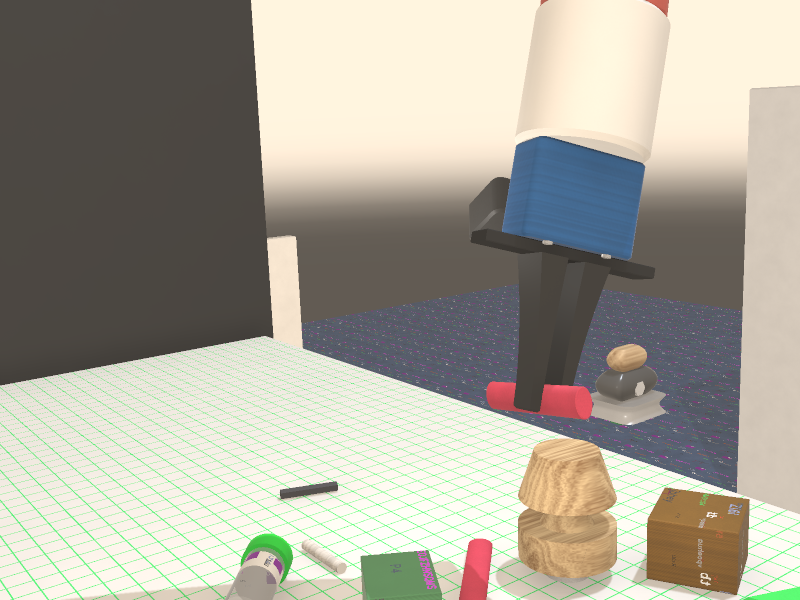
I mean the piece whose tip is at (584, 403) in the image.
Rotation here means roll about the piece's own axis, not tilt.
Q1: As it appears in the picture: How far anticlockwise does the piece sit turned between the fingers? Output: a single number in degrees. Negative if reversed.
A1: +16.5

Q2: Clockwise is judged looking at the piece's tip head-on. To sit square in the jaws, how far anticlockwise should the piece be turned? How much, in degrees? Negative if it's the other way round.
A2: -16.5

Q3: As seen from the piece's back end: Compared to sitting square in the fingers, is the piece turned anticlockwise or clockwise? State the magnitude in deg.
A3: Clockwise, 16.5 degrees
